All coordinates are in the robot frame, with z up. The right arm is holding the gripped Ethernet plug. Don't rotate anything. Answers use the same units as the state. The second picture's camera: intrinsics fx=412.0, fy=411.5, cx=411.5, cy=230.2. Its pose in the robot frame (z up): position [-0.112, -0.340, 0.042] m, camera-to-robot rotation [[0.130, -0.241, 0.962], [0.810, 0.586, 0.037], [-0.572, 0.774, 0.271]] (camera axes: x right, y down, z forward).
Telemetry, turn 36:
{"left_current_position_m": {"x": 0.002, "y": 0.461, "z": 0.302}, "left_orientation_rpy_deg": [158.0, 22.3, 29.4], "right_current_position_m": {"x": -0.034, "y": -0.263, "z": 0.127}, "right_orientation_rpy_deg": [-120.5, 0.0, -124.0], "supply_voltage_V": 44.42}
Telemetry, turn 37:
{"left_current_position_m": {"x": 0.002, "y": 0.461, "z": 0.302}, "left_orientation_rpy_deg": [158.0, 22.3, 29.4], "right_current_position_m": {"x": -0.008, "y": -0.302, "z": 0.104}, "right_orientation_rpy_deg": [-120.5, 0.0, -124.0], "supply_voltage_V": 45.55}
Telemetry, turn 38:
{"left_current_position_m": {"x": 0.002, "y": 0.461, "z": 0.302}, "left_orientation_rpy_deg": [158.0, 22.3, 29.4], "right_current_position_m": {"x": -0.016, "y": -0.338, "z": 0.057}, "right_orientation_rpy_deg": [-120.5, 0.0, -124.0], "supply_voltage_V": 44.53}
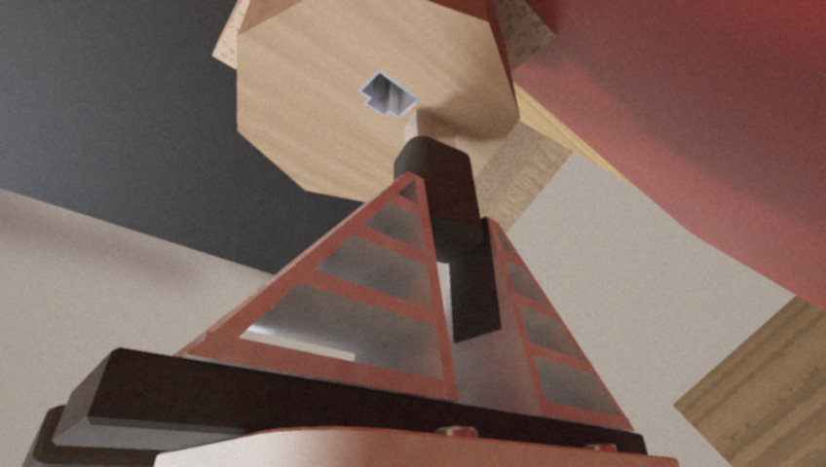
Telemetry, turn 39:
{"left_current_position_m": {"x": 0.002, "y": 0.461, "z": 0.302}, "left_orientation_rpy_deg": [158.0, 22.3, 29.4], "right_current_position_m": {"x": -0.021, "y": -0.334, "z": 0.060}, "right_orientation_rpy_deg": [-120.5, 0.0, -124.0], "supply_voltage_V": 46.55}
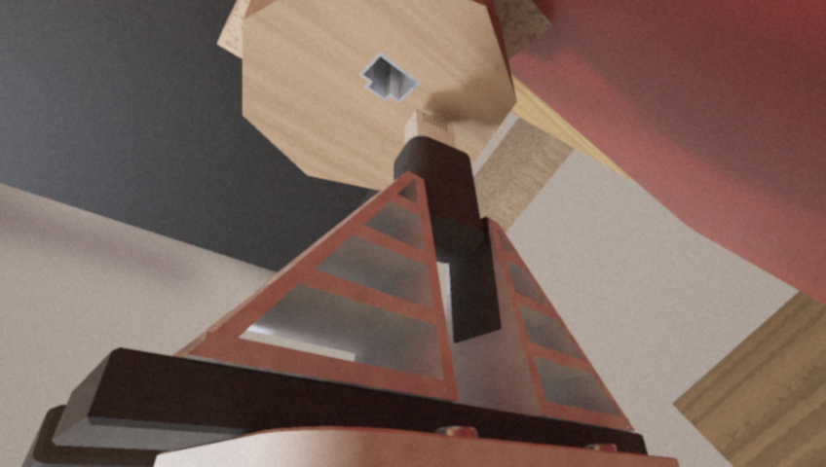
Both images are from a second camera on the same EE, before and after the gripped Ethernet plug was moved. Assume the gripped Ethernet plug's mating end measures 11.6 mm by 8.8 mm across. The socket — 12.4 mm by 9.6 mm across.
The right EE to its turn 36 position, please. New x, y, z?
{"x": -0.034, "y": -0.263, "z": 0.127}

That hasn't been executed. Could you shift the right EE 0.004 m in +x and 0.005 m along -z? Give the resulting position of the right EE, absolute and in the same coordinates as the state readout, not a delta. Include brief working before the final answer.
Now at {"x": -0.021, "y": -0.334, "z": 0.060}
Move by {"x": 0.004, "y": 0.000, "z": -0.005}
x: -0.021 + 0.004 = -0.017
y: -0.334 + 0.000 = -0.334
z: 0.060 - 0.005 = 0.055
Final answer: {"x": -0.017, "y": -0.334, "z": 0.055}

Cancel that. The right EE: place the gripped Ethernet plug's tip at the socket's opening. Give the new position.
{"x": -0.024, "y": -0.349, "z": 0.056}

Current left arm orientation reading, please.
[158.0, 22.3, 29.4]
